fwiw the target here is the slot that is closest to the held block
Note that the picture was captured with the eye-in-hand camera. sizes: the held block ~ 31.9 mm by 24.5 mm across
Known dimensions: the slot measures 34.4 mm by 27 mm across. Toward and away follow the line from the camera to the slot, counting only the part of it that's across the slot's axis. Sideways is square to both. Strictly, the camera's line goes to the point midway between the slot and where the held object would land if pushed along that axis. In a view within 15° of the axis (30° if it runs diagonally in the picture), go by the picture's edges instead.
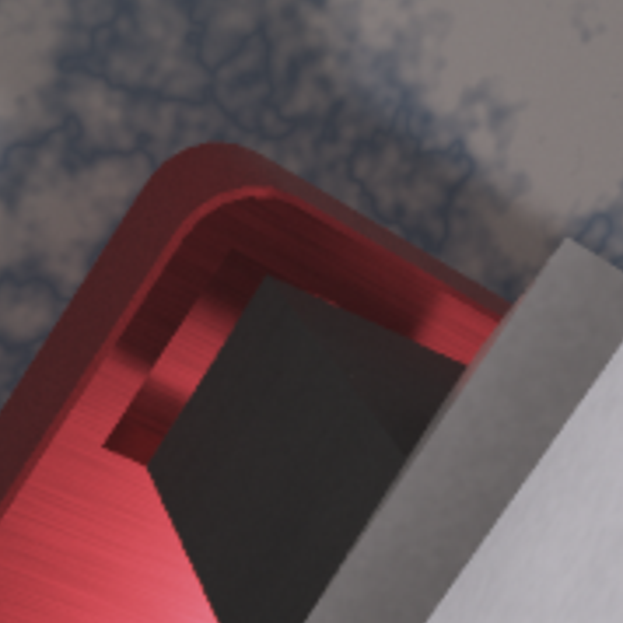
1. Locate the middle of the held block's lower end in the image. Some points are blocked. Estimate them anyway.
[320, 413]

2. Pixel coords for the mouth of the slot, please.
[289, 409]

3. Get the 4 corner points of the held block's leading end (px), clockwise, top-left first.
[266, 281], [471, 373], [366, 528], [155, 457]

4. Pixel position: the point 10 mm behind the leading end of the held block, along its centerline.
[355, 464]

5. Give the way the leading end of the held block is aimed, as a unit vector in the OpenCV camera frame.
[-0.37, -0.43, 0.82]

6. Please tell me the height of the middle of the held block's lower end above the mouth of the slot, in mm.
7.4

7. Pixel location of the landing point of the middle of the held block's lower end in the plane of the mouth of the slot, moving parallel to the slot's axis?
[300, 383]

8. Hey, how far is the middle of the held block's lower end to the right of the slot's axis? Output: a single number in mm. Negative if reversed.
2.7

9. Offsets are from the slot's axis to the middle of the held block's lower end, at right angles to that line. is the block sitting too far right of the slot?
yes

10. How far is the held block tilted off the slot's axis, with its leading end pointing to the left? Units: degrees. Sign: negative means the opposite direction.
1

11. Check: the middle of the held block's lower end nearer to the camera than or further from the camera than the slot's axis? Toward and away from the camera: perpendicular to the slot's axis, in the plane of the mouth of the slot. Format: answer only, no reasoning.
nearer

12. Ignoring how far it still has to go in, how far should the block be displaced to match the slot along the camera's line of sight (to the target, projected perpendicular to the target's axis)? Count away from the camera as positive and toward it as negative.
+2.1 mm

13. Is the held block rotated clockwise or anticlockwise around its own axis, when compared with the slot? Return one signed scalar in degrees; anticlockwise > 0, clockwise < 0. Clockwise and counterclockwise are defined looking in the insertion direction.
2

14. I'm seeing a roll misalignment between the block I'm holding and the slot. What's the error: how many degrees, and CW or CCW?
2° CCW

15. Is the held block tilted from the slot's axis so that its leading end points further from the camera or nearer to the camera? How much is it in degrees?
7° nearer

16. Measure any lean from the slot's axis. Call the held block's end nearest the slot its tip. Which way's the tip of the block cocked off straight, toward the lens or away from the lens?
Toward
